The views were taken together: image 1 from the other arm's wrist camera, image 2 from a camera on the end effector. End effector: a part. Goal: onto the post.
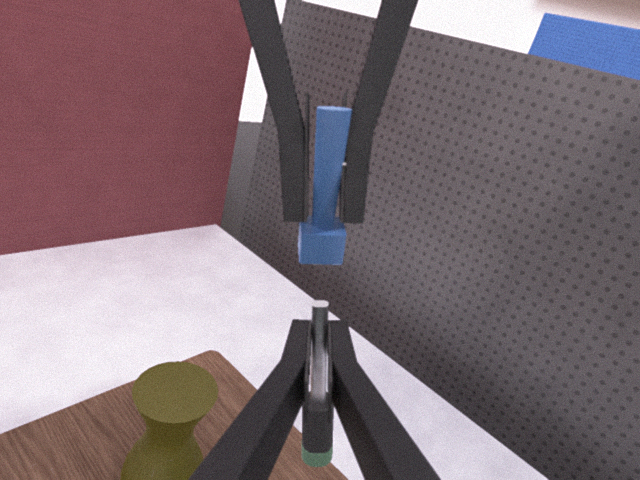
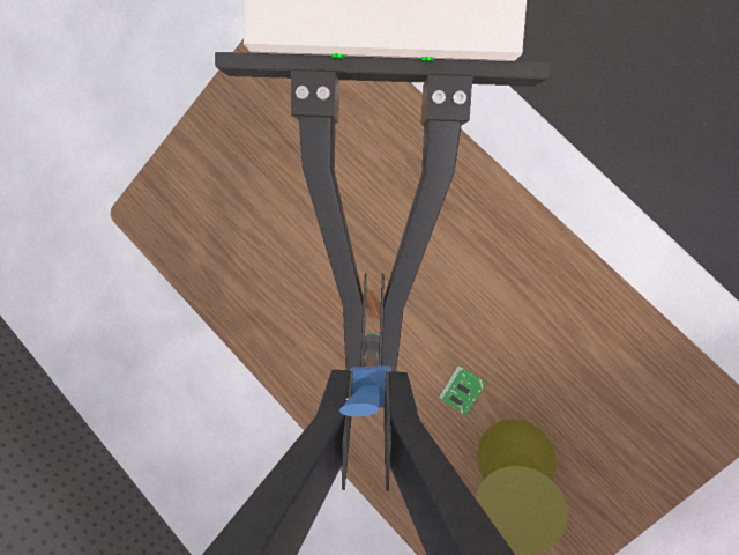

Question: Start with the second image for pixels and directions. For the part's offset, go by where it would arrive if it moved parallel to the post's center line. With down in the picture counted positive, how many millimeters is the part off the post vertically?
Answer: -1.6 mm

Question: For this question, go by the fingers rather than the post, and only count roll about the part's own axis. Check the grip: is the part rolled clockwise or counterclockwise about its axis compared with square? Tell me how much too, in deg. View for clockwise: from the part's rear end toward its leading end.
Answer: 5° counterclockwise

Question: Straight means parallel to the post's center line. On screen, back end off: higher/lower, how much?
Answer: Higher, 6°

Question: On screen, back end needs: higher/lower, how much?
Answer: Lower, 6°
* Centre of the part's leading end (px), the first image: [319, 254]
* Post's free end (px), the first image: [320, 303]
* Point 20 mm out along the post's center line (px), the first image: [320, 257]
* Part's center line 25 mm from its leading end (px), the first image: [326, 191]
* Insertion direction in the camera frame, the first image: [-0.02, 0.90, 0.44]
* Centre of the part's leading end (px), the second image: [371, 384]
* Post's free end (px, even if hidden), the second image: [370, 375]
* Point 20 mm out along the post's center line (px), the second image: [370, 386]
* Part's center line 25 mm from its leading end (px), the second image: [366, 394]
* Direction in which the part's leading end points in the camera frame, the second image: [0.07, 0.07, 0.99]
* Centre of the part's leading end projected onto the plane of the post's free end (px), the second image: [372, 371]
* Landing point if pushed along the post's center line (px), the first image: [318, 306]
